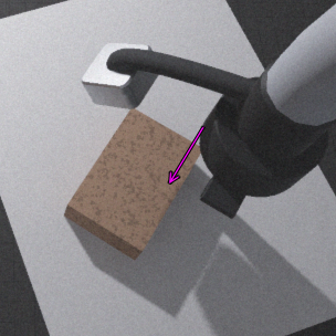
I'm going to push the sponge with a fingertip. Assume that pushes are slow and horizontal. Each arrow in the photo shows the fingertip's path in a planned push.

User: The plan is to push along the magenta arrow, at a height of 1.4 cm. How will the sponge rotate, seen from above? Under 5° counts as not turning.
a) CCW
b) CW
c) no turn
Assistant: b
